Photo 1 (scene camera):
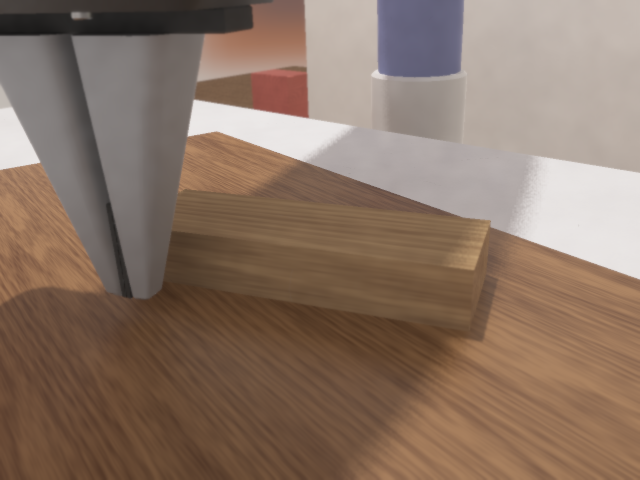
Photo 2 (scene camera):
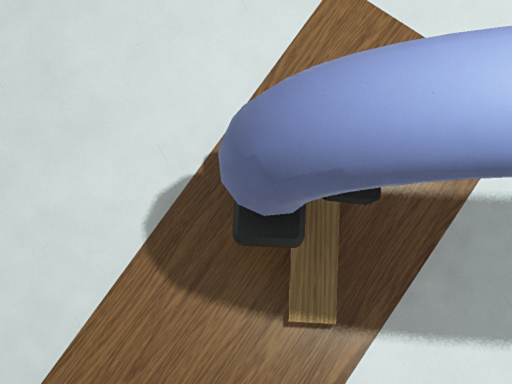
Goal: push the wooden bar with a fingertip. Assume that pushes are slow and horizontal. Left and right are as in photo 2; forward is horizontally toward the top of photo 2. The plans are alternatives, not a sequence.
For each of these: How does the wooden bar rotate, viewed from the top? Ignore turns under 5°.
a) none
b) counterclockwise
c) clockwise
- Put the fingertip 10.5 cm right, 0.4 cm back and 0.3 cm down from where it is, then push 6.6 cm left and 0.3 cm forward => b
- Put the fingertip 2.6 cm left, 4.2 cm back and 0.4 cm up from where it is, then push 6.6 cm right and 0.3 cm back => a
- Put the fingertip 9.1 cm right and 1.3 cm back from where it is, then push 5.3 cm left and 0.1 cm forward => b
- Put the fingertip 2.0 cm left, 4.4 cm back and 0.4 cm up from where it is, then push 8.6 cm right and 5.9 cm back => b
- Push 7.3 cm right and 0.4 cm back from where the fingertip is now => c
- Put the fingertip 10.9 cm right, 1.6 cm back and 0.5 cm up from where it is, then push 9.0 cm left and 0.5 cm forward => b
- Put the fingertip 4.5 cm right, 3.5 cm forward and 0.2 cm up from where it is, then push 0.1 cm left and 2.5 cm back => a
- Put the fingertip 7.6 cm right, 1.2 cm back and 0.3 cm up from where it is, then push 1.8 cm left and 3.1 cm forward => b
